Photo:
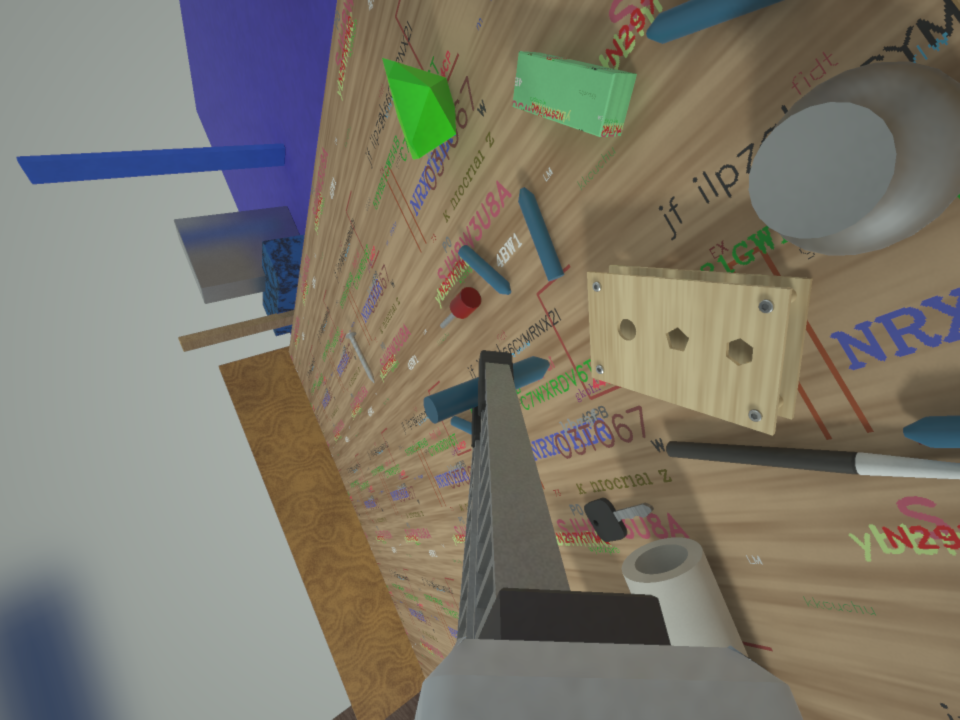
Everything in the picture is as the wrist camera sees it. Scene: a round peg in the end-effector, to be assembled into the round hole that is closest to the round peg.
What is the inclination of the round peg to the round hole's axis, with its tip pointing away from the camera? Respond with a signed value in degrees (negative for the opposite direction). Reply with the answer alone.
0.0
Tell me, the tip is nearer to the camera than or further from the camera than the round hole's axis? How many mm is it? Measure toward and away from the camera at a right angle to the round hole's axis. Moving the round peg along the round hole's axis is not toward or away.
0.6 mm nearer
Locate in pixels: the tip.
(546, 363)
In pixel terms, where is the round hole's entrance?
(626, 329)
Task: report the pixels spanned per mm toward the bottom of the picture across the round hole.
2.5
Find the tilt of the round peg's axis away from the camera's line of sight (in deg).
51.9
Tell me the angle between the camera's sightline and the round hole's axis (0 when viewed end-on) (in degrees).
41.3
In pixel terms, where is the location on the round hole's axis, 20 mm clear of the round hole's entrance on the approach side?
(592, 344)
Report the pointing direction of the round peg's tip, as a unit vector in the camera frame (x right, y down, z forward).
[0.80, -0.29, 0.52]
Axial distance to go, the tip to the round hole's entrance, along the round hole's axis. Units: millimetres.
43.8 mm
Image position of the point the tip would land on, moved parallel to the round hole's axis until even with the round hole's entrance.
(627, 329)
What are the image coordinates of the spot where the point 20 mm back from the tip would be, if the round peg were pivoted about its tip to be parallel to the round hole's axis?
(501, 382)
